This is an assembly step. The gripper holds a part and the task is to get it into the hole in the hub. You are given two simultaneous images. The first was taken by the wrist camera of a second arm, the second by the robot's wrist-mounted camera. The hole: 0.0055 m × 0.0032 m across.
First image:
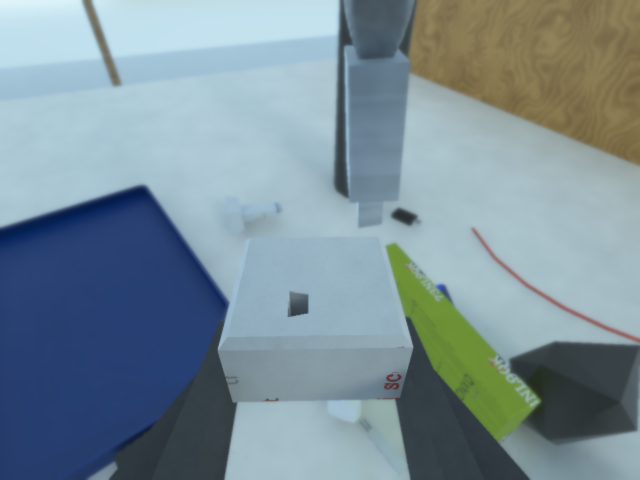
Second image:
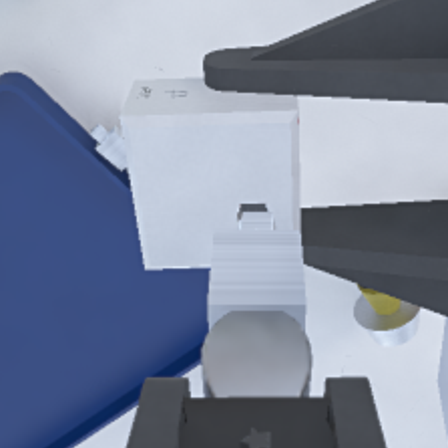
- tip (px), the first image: x=368, y=217
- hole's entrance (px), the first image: x=298, y=303
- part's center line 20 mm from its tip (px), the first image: x=373, y=40
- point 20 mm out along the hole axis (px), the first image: x=292, y=195
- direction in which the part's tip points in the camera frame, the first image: [0.06, 0.80, 0.60]
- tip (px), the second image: x=257, y=220
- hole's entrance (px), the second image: x=253, y=212
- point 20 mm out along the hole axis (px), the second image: x=251, y=290
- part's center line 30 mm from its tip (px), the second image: x=256, y=401
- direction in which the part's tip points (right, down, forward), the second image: [-0.03, -0.59, 0.81]
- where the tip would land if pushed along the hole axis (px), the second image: x=257, y=158
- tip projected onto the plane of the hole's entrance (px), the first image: x=359, y=308
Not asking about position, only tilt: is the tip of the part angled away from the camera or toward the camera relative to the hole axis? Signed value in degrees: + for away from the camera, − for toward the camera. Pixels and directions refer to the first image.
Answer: +0.2
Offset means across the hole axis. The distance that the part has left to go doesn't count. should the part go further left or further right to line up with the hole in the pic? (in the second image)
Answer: further left
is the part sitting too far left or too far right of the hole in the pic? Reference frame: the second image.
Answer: too far right
